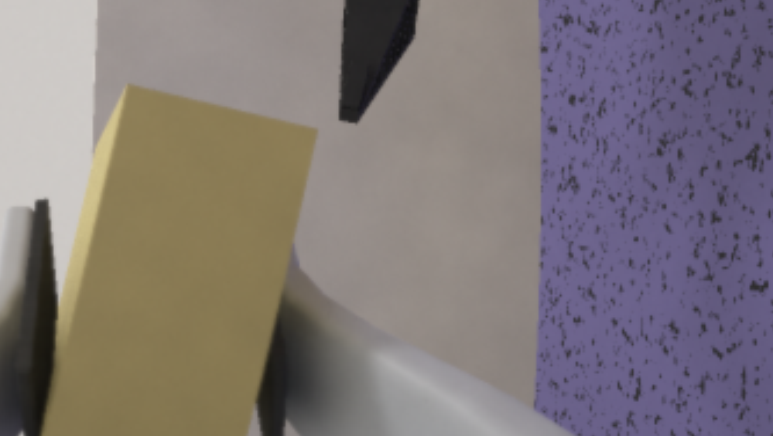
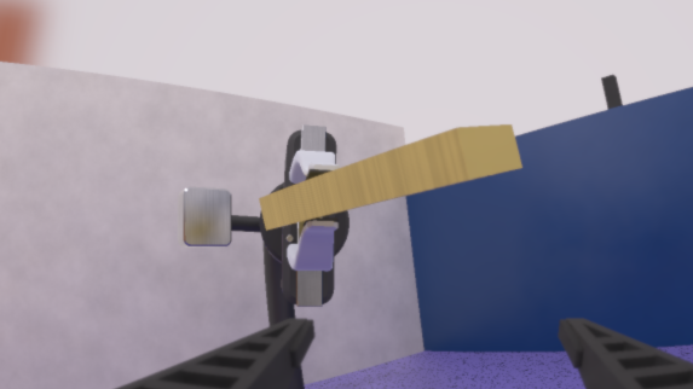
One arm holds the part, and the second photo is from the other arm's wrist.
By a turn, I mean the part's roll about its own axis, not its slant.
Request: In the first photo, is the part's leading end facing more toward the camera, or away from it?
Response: Away
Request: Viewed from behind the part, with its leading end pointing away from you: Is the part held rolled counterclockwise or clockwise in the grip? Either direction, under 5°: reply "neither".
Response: Clockwise
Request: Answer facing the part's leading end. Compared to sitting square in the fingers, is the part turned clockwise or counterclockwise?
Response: Counterclockwise
